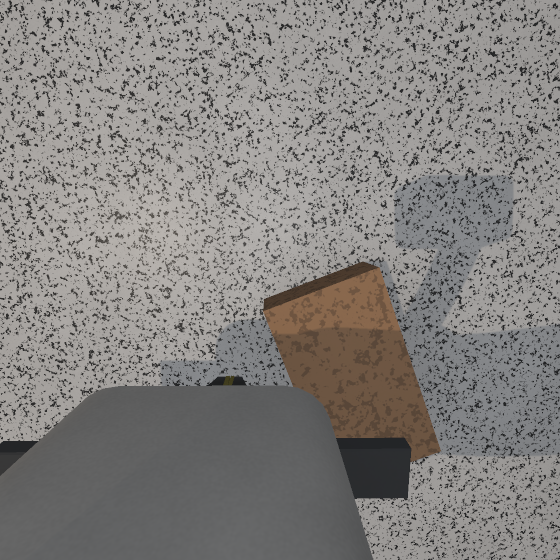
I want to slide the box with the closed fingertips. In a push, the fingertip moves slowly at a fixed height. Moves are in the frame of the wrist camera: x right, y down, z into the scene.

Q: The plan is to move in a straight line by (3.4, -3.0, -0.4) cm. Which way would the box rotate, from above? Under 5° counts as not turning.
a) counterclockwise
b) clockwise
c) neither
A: b

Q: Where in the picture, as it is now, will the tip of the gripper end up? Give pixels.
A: (304, 317)

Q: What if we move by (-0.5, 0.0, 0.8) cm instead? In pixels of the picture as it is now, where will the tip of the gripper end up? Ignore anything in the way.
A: (223, 374)
